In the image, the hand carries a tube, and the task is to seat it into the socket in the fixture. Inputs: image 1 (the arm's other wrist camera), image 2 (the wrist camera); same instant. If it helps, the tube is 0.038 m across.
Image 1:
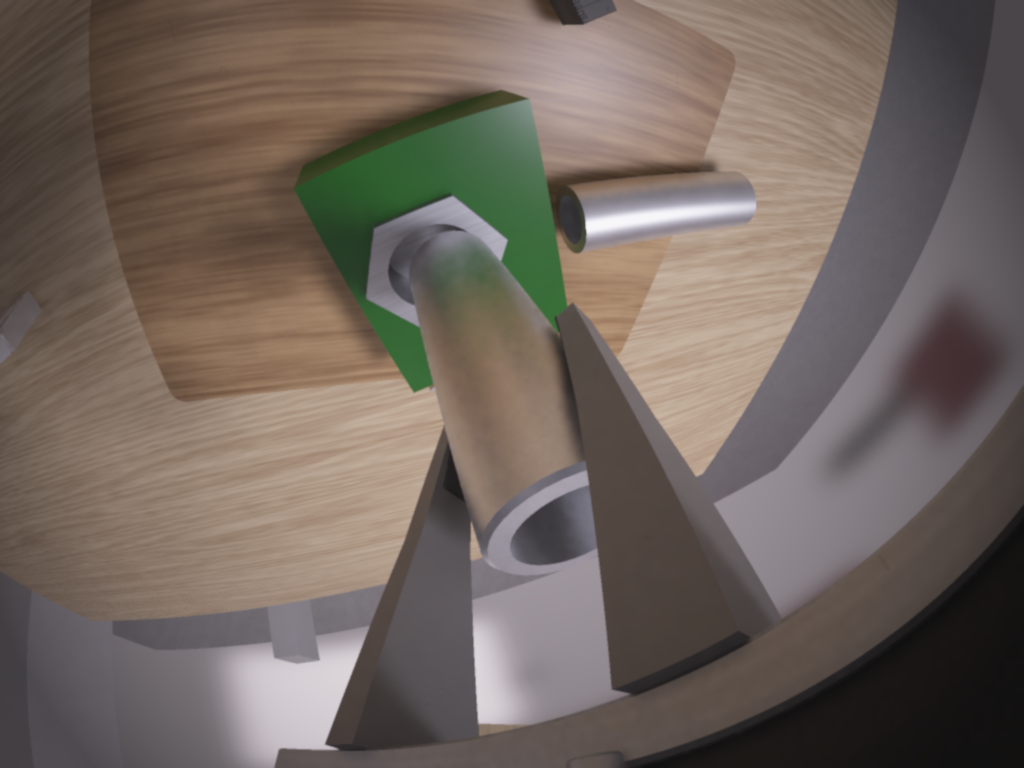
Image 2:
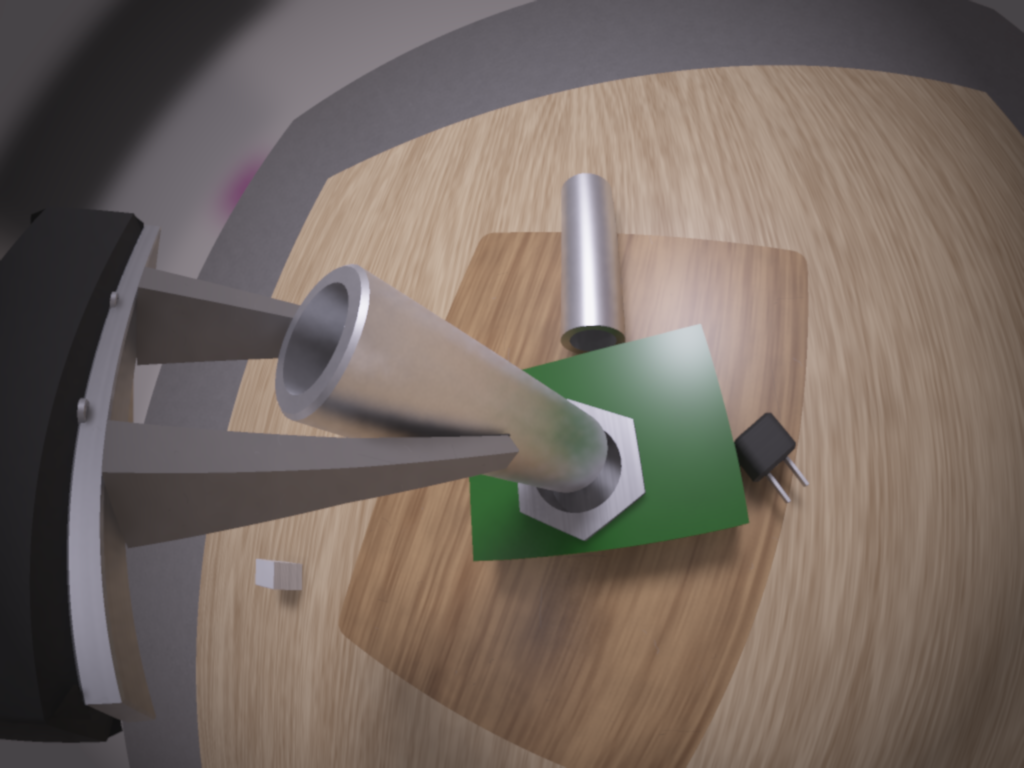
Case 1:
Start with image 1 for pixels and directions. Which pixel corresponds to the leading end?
[452, 272]
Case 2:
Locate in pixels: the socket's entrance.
[436, 268]
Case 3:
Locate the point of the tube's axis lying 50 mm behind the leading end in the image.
[479, 328]
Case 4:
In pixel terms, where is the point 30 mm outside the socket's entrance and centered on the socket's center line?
[450, 304]
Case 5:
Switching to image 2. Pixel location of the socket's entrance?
[576, 467]
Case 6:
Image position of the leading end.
[568, 450]
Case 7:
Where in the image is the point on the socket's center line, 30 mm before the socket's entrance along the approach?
[556, 453]
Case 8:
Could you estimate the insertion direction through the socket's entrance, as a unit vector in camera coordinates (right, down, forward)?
[0.41, 0.36, 0.84]
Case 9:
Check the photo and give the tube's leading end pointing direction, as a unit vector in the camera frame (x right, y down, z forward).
[0.55, 0.32, 0.77]
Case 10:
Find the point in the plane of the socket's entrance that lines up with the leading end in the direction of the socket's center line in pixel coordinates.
[573, 455]
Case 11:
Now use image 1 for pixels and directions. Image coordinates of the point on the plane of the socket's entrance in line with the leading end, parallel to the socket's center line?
[448, 262]
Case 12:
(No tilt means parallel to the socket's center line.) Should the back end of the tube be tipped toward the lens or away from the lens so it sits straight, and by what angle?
Away from the lens, 9.2°
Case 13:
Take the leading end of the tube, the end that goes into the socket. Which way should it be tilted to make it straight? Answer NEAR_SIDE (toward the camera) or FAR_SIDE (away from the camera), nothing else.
NEAR_SIDE
